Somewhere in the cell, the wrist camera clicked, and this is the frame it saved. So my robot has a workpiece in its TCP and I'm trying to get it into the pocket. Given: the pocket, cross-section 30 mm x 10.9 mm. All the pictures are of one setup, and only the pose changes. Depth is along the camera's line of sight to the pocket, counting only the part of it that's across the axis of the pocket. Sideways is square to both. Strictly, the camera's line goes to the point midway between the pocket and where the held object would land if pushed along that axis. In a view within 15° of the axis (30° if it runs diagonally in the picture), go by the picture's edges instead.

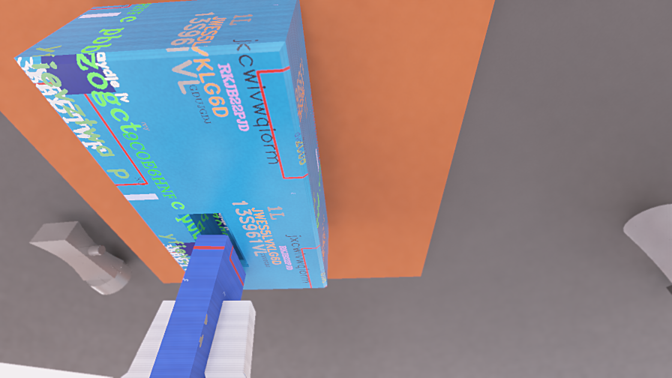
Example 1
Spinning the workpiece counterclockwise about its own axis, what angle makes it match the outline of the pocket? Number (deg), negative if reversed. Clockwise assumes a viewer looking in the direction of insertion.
3

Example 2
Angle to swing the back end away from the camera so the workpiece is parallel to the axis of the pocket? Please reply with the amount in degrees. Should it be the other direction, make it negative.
-2

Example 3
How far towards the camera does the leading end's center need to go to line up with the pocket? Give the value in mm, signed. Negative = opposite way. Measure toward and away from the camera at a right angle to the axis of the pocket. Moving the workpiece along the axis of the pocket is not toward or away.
6.5
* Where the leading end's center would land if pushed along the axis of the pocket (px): [224, 254]
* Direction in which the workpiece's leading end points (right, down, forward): [0.01, -0.76, 0.66]
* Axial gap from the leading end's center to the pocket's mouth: 0.8 mm

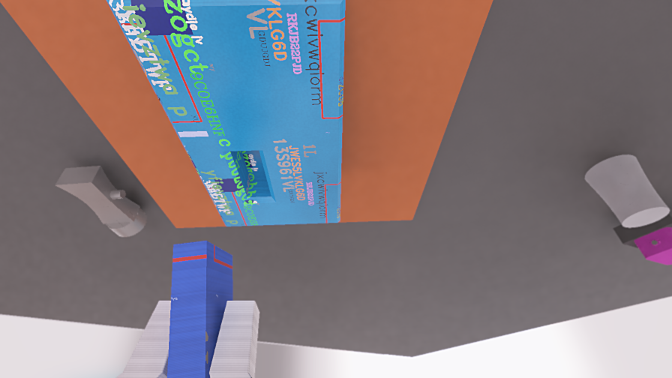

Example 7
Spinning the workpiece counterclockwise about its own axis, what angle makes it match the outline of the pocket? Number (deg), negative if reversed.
0

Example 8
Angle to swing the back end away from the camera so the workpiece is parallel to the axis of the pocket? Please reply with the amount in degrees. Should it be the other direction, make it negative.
-14

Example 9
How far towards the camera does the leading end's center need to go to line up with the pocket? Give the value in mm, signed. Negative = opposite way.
6.2
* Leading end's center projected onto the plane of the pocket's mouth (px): [221, 183]
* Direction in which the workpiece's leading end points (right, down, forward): [-0.13, -0.93, 0.34]
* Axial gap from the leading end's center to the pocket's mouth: 30.6 mm

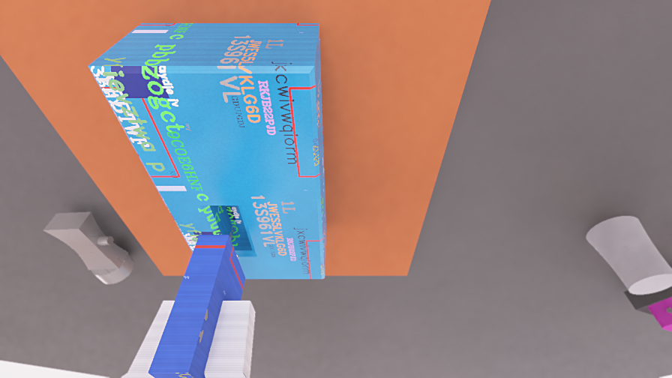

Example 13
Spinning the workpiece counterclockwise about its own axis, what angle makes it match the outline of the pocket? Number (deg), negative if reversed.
0

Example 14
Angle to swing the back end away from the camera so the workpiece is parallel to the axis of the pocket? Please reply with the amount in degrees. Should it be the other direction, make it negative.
0

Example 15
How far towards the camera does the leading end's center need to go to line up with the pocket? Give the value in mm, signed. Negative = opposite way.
0.0
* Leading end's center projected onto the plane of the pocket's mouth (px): [231, 233]
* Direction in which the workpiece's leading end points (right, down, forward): [0.00, -0.71, 0.71]
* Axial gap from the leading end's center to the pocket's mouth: 11.6 mm

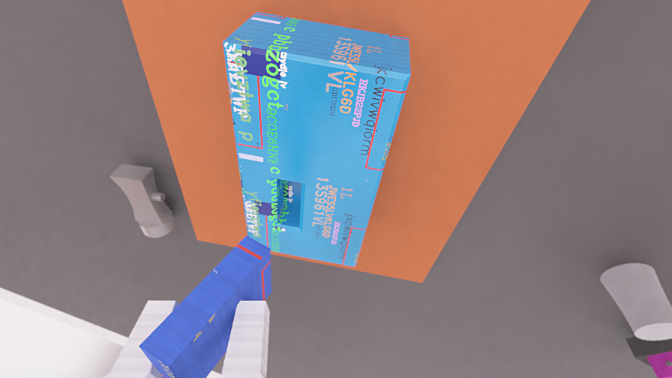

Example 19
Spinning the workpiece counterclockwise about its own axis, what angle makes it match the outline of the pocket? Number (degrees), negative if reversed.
0

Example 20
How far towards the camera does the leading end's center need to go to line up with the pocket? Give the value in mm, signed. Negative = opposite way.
-0.1
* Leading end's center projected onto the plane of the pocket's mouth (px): [281, 206]
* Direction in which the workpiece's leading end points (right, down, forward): [0.46, -0.57, 0.69]
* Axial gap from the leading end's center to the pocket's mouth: 31.4 mm

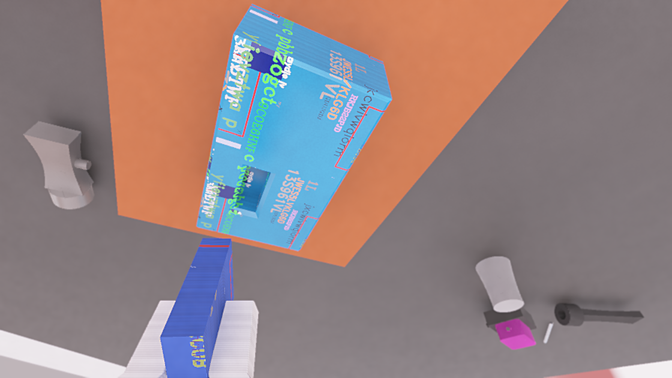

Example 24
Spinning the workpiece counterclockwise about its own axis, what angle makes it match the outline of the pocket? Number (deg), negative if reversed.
-16

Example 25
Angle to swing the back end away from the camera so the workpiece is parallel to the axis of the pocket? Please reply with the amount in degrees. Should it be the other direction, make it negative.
20

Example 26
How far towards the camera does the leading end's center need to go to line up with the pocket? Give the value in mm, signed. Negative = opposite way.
3.7
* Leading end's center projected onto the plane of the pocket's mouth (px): [240, 196]
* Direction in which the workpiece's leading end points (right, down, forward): [-0.12, -0.44, 0.89]
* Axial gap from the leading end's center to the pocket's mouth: 39.3 mm

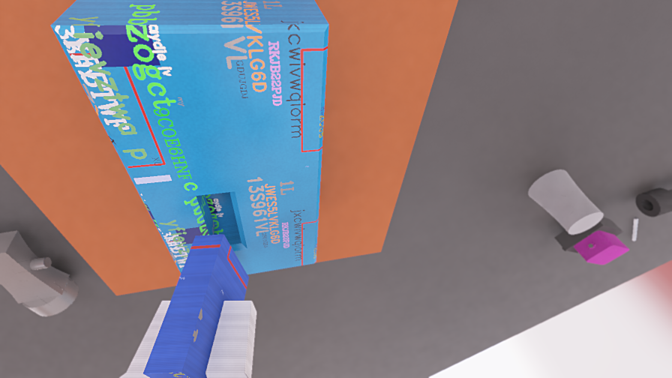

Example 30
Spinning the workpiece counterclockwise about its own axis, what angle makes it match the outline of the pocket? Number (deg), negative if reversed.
-10

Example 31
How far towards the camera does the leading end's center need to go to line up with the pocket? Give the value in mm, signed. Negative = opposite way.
11.8
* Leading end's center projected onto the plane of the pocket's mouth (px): [224, 244]
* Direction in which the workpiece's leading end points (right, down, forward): [0.00, -0.71, 0.71]
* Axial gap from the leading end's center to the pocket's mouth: 6.1 mm

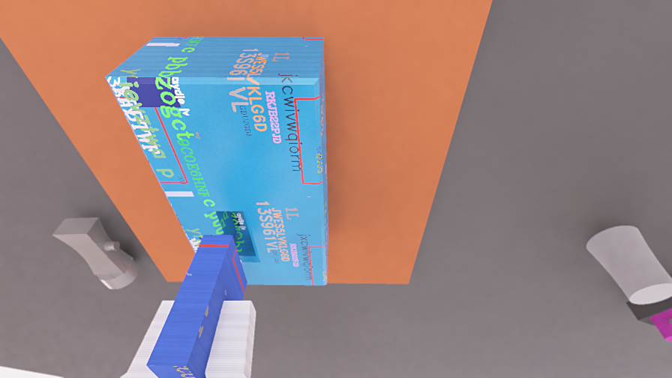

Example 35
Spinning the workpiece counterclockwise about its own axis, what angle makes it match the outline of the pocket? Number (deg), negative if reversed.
0

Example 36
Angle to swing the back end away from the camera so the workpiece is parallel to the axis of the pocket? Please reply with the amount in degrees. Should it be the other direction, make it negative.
2

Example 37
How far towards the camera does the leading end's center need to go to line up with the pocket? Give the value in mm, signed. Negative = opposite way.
-2.2
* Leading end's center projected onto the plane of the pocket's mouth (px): [234, 235]
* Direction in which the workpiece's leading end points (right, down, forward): [0.02, -0.65, 0.76]
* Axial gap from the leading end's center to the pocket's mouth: 12.1 mm
